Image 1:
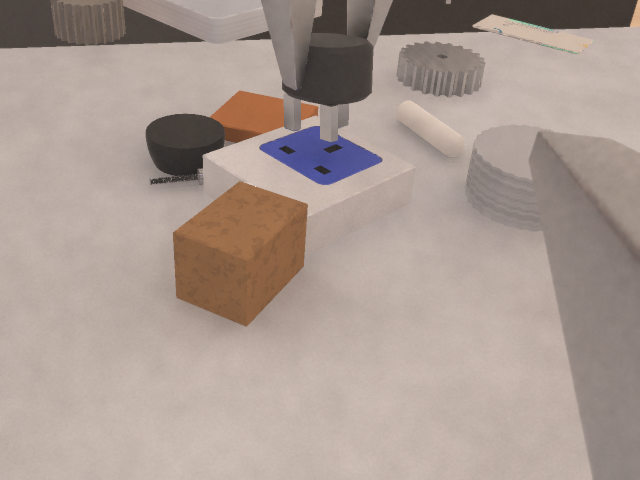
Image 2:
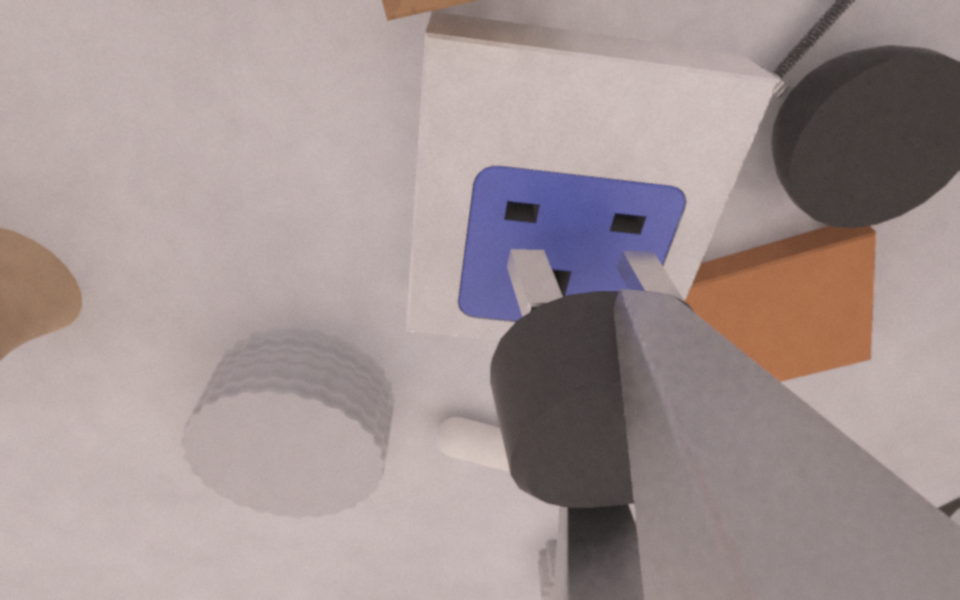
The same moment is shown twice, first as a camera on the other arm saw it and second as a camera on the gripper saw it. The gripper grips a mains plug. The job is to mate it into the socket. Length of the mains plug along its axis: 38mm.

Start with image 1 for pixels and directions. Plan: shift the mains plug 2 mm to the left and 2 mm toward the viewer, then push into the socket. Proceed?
No. Tilt the mains plug's rear end 3.9° to the right and 9.5° toward the viewer, pivoting on its leading end. Then make that move, and slide it straight in.
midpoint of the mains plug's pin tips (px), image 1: (326, 130)
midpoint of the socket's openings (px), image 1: (320, 153)
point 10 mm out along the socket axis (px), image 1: (322, 132)
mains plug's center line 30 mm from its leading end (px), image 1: (327, 59)
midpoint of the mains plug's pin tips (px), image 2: (568, 294)
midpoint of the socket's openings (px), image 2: (565, 257)
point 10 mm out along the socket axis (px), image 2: (571, 284)
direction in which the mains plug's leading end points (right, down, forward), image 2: [-0.16, -0.66, 0.74]
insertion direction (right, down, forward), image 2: [0.00, -0.59, 0.81]
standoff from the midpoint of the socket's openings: 10 mm
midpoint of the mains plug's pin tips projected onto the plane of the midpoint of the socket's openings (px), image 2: (562, 266)
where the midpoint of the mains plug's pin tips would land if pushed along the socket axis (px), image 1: (324, 151)
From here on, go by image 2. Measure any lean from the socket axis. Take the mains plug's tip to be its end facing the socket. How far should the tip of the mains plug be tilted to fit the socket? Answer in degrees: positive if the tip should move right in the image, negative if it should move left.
+7.0°
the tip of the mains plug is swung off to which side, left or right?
left
